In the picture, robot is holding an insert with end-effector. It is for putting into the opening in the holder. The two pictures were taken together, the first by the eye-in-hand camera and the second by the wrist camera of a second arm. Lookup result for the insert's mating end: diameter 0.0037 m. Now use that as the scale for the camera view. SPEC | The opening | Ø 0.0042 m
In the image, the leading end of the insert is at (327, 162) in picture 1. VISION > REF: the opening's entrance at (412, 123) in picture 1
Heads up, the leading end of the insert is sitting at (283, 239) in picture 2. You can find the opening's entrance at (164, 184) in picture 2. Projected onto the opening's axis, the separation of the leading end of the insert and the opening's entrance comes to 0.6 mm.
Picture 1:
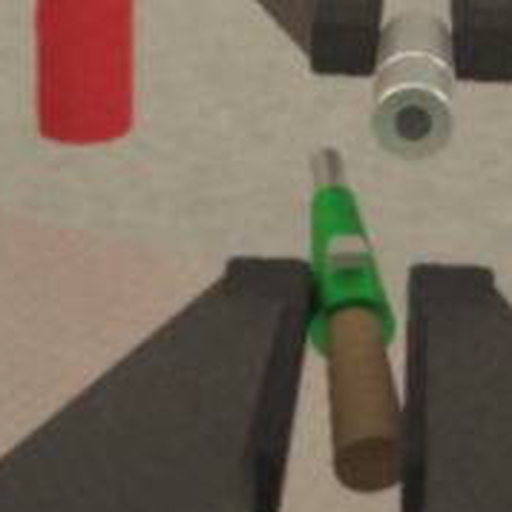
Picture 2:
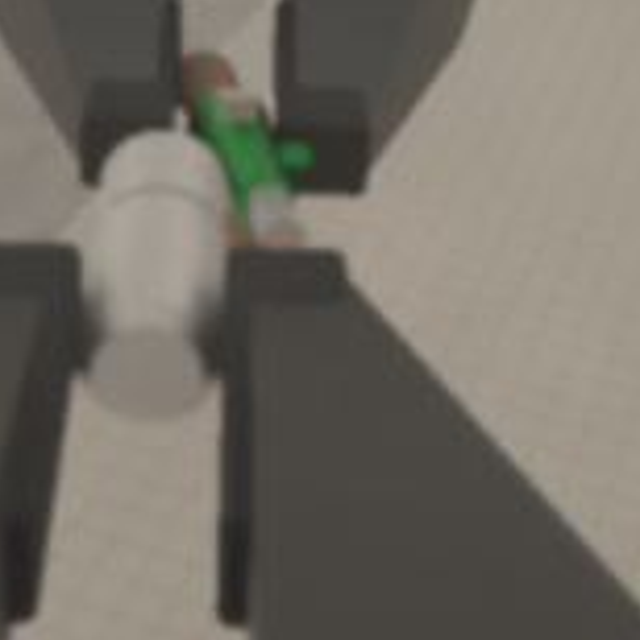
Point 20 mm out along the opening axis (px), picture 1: (409, 215)
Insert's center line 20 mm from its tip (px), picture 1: (346, 286)
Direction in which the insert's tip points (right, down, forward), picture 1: [-0.12, -0.44, 0.89]
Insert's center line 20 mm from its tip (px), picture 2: (239, 153)
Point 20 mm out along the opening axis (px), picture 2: (174, 68)
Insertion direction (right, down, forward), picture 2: [-0.01, 0.32, -0.95]
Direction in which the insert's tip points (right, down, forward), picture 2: [0.17, 0.17, -0.97]
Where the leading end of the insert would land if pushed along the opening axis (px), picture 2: (284, 242)
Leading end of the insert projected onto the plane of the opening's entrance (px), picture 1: (327, 159)
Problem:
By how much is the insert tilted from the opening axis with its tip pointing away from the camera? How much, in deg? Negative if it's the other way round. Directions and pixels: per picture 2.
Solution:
-9
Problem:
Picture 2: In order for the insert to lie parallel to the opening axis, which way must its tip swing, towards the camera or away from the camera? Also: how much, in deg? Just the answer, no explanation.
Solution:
9° away
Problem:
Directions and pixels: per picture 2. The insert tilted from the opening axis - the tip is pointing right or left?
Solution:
Right
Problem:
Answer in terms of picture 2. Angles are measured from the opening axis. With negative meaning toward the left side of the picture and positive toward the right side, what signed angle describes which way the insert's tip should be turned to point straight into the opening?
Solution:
-10°
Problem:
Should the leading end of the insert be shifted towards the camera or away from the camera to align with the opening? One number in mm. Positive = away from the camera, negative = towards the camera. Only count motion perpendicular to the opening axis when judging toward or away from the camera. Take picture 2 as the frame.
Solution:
-5
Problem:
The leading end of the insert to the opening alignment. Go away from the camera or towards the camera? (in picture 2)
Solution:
Towards
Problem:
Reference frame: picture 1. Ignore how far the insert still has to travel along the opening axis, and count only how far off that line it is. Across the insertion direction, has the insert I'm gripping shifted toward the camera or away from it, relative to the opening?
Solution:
It has shifted away from the camera.
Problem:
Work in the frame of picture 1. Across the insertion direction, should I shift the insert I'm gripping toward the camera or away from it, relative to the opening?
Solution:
I should shift it toward the camera.
